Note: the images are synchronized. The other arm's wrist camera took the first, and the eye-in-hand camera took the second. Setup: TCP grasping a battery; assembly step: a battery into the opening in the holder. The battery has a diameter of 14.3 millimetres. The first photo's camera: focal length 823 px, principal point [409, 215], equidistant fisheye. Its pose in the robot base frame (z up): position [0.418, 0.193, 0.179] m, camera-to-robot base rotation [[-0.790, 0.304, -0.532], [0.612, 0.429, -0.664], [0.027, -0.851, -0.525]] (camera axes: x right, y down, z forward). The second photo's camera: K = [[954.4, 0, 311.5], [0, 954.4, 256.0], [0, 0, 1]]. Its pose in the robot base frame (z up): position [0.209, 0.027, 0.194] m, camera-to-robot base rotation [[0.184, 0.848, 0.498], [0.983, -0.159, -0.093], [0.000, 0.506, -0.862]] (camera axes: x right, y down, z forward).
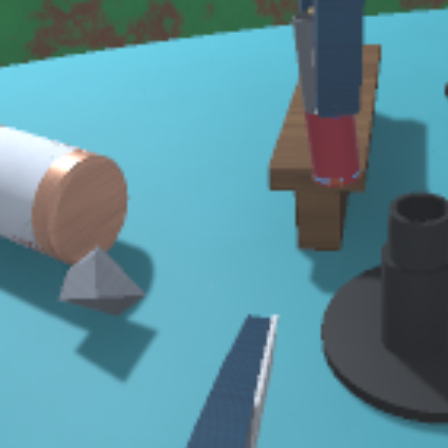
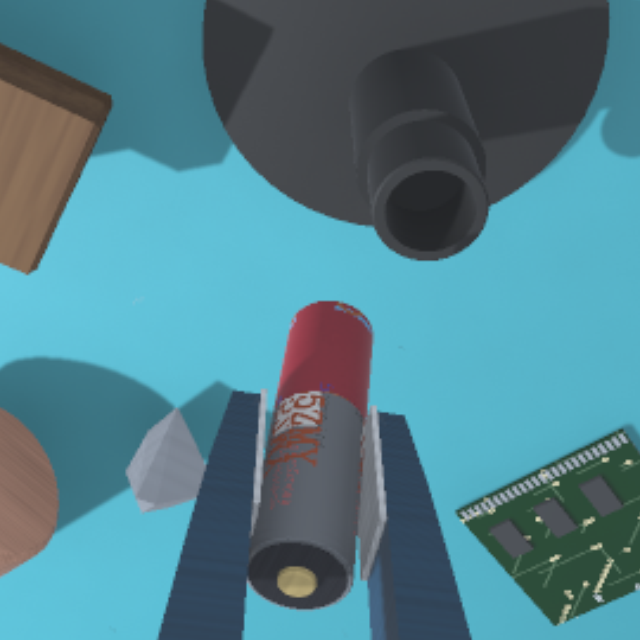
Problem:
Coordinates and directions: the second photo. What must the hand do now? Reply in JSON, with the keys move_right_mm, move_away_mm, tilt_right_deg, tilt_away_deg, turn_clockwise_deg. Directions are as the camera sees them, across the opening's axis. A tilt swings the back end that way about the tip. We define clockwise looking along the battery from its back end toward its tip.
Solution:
{"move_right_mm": 18.9, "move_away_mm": -17.4, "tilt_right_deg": 6, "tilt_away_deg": -3, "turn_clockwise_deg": 0}
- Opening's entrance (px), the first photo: [421, 207]
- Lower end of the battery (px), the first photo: [337, 177]
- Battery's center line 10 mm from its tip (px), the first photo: [333, 146]
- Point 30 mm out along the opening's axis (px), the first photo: [425, 115]
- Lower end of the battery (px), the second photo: [331, 332]
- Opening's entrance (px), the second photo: [430, 211]
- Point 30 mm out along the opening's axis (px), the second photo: [453, 312]
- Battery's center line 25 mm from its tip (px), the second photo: [316, 437]
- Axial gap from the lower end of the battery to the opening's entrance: 7 mm
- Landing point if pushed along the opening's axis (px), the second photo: [330, 311]
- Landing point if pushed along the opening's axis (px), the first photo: [338, 196]
